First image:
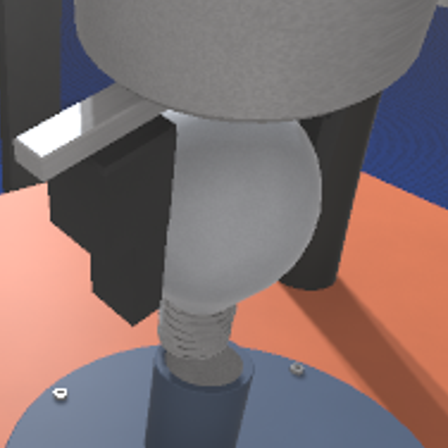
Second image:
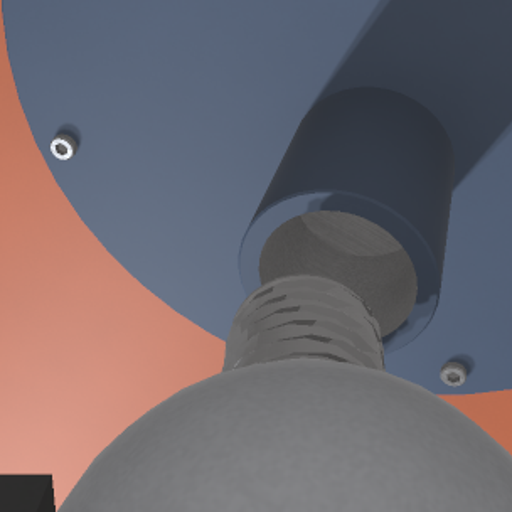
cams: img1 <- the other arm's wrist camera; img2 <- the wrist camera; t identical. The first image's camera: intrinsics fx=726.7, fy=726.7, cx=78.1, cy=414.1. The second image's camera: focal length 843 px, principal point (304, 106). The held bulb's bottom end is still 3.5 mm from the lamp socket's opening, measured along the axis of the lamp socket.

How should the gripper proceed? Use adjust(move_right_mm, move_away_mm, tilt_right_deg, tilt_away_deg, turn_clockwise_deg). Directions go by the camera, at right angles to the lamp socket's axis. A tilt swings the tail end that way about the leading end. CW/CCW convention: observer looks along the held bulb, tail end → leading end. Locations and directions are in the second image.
adjust(2.2, -11.2, -10, 12, 0)
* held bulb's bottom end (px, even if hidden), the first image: (193, 334)
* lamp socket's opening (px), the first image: (204, 361)
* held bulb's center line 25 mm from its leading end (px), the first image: (200, 285)
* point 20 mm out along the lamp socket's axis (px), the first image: (212, 312)
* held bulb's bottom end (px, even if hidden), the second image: (304, 338)
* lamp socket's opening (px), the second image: (336, 279)
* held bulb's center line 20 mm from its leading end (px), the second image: (304, 413)
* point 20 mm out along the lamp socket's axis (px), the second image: (311, 363)
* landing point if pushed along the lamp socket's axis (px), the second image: (308, 325)
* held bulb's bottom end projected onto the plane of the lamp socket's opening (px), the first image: (191, 342)

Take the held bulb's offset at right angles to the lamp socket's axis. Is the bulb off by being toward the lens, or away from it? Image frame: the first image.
Away from the lens, 10 mm.

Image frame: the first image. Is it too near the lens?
No

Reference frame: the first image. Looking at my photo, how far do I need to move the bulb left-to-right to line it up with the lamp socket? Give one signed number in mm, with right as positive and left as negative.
+5 mm

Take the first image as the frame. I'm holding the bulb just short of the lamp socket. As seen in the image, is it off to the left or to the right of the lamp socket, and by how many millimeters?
To the left, 5 mm

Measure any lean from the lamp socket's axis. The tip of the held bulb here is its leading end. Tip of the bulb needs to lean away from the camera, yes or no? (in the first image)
No
